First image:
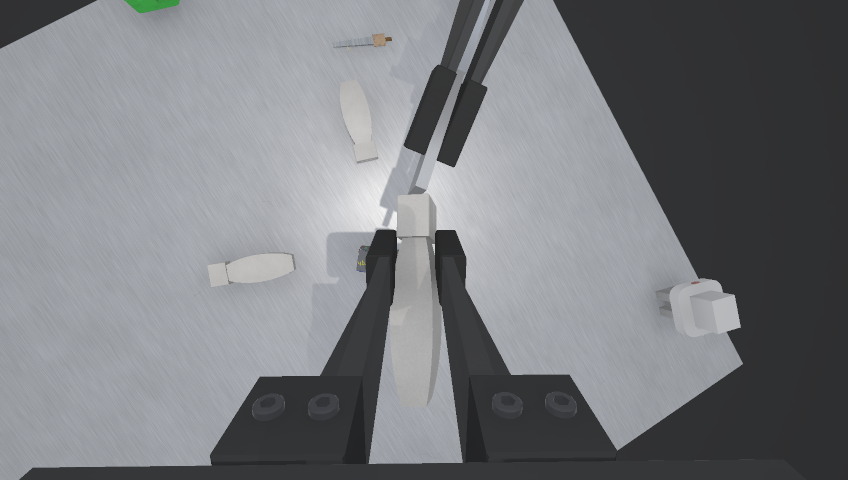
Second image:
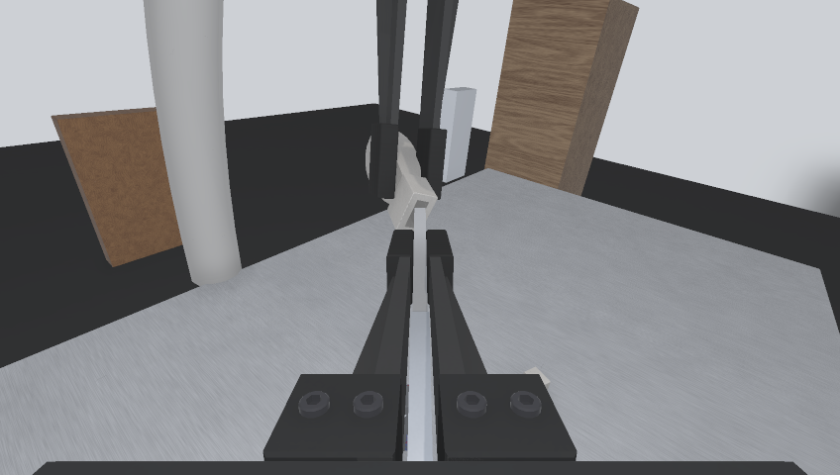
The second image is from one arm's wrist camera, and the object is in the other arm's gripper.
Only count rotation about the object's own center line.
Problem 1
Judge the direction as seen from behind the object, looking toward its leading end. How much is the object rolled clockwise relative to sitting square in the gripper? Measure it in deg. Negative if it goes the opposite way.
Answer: -11
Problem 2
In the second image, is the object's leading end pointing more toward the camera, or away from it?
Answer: Toward
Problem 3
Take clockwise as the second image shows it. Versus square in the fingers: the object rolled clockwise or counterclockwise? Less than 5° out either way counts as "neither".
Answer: Clockwise
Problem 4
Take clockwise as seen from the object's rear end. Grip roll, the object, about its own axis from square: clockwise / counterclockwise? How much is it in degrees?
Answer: 11° counterclockwise
